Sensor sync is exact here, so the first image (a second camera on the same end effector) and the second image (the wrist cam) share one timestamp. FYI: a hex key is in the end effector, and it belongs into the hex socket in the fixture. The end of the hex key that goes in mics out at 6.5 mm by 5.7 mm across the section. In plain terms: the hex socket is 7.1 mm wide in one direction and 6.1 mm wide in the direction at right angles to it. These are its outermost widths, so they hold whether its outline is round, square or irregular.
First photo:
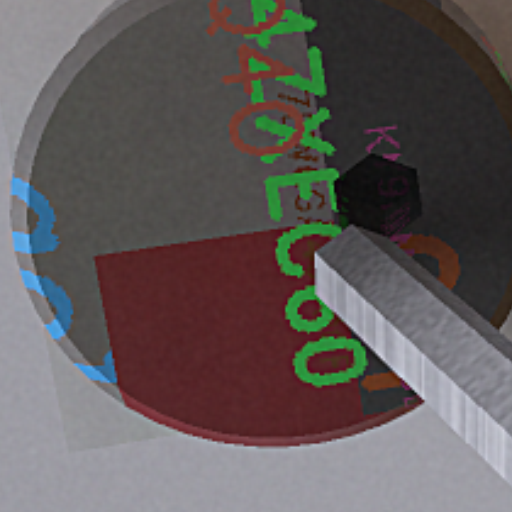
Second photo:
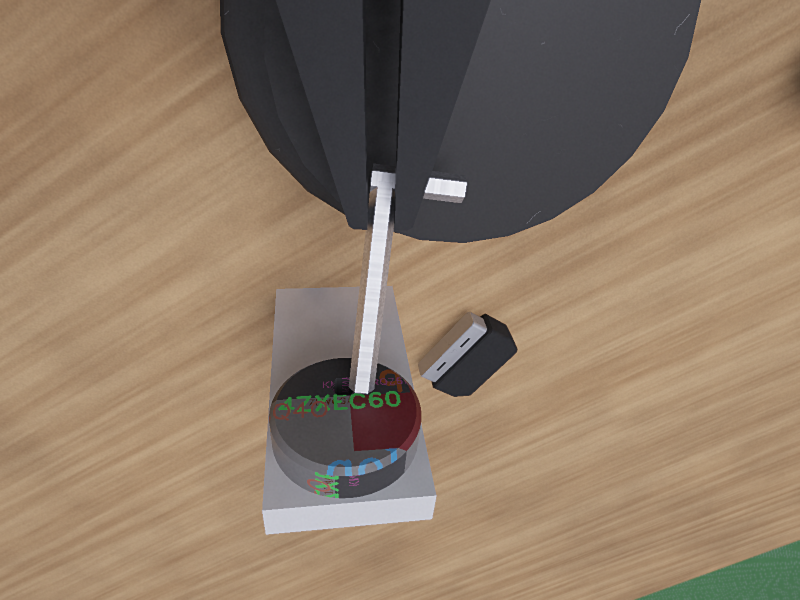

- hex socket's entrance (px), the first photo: (378, 198)
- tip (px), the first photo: (350, 263)
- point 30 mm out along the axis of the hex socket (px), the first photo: (375, 356)
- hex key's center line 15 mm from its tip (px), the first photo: (438, 344)
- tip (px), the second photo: (361, 389)
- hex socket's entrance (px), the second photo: (343, 386)
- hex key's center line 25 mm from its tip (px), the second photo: (372, 295)
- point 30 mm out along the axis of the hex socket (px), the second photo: (344, 294)
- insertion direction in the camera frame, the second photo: [-0.07, 0.79, 0.61]
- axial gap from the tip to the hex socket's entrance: 1.2 mm
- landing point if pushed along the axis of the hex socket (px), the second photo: (361, 392)
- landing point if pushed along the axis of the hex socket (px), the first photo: (350, 258)

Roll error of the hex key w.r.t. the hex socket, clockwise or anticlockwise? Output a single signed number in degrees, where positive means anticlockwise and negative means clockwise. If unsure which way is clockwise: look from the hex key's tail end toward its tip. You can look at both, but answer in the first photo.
-6.3

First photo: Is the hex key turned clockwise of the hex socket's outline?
Yes.

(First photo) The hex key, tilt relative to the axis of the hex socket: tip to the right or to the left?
left

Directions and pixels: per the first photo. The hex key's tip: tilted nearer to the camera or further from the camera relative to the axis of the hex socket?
nearer

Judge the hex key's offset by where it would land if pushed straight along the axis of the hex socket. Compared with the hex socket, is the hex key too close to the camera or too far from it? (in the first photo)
Too far

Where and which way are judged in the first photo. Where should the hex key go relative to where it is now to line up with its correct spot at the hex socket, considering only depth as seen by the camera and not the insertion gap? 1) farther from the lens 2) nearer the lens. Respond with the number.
2

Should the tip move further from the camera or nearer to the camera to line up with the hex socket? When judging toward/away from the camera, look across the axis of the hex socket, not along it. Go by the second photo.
further
